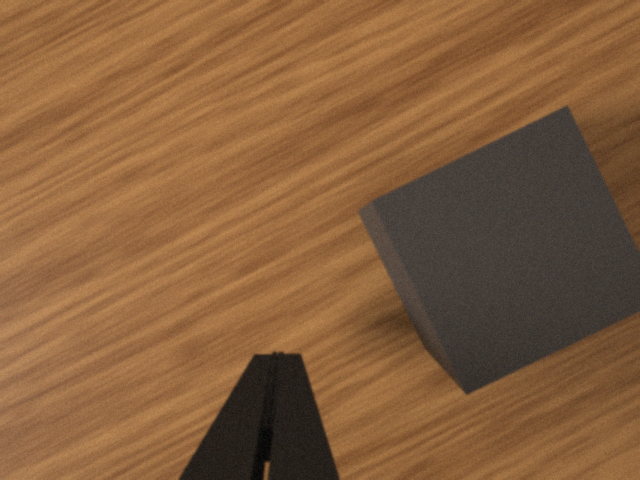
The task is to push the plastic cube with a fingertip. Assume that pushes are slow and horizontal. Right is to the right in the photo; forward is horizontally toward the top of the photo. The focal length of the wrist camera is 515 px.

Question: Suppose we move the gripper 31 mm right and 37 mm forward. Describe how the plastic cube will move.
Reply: It slides, and turns clockwise by about 20° (seen from above).

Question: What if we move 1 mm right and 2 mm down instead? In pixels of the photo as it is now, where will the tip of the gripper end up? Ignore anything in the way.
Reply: (284, 364)

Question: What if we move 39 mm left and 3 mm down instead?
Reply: (125, 363)

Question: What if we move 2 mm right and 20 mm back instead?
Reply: (286, 447)
